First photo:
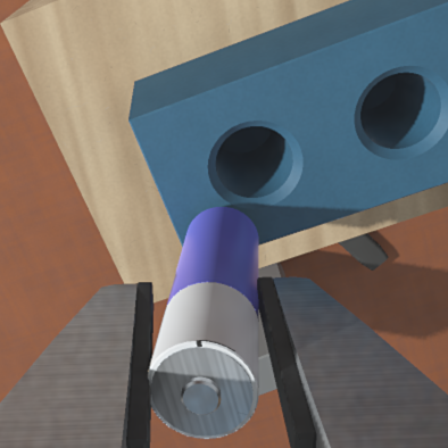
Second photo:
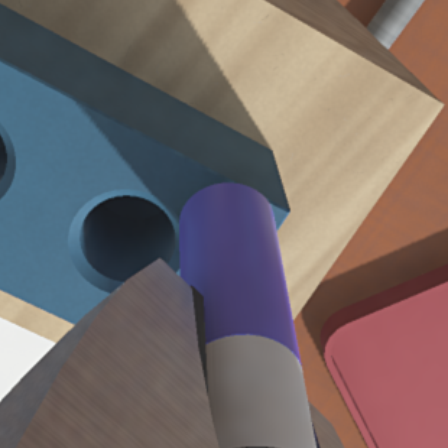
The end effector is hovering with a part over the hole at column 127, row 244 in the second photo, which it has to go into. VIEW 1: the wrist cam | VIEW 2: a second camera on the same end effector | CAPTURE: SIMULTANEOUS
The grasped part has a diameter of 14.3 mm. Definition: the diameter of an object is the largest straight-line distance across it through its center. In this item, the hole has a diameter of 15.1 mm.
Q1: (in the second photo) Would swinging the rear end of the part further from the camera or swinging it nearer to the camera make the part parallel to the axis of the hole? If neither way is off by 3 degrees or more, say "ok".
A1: nearer
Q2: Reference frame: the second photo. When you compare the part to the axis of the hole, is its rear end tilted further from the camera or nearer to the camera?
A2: further
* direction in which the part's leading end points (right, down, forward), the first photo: [0.13, -0.29, 0.95]
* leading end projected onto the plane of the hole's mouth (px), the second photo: (225, 215)
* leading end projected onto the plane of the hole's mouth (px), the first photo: (221, 234)
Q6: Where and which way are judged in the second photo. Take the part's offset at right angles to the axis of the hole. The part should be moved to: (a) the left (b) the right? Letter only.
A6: a
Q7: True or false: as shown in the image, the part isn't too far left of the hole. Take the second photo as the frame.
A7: True
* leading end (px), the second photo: (226, 222)
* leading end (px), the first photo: (222, 240)
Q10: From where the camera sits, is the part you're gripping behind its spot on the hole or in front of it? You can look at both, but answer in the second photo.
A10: In front
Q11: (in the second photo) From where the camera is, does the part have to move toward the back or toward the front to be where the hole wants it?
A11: back
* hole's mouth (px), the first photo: (255, 165)
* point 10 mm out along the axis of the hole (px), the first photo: (262, 187)
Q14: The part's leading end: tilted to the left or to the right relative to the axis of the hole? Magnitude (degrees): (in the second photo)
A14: 1 degree left
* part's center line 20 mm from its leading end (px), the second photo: (234, 307)
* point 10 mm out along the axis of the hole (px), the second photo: (123, 274)
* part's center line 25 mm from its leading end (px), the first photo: (214, 299)
